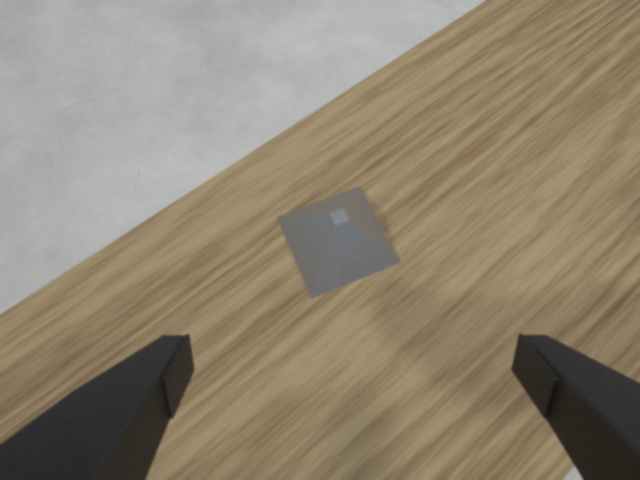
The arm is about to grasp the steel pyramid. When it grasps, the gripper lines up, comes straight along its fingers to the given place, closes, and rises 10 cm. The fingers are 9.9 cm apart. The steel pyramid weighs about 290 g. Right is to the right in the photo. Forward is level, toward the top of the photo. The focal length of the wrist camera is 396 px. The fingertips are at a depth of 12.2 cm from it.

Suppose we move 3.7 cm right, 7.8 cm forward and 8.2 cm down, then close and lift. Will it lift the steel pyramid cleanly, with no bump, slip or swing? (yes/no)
no
